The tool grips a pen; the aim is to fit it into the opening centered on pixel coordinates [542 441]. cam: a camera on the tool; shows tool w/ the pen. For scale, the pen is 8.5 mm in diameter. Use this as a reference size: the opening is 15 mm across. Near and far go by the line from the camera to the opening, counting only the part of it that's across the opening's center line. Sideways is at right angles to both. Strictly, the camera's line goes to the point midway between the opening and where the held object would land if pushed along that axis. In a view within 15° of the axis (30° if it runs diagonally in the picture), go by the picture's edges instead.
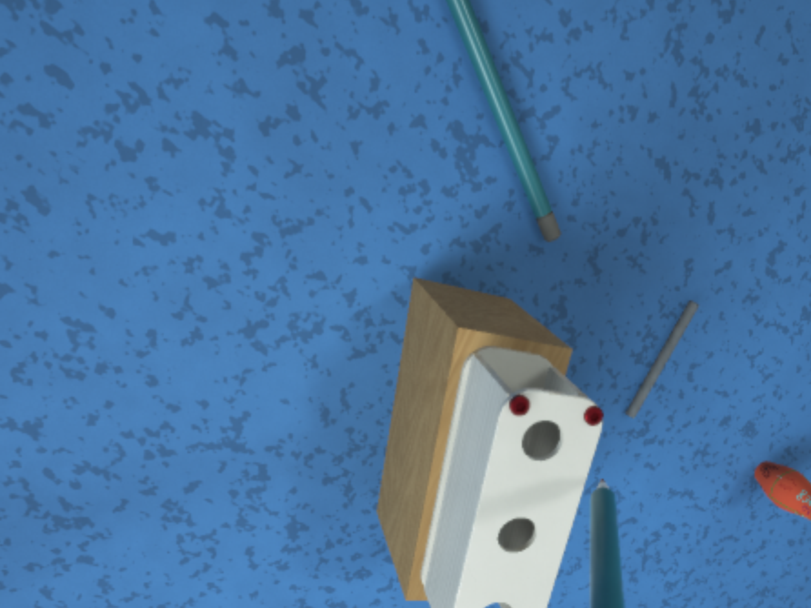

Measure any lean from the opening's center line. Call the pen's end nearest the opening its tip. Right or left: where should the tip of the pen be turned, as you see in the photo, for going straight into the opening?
left
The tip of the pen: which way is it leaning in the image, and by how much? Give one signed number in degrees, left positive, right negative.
-14°
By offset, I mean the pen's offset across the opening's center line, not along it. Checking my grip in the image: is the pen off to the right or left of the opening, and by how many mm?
Right, 6.7 mm
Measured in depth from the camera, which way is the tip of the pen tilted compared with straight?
Away from the camera
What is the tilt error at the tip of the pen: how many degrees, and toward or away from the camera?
21° away from the camera
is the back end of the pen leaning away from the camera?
no
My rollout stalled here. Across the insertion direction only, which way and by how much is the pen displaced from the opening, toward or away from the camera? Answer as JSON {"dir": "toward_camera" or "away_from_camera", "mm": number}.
{"dir": "away_from_camera", "mm": 27.1}
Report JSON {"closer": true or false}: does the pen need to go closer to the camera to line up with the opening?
{"closer": true}
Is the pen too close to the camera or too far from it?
Too far
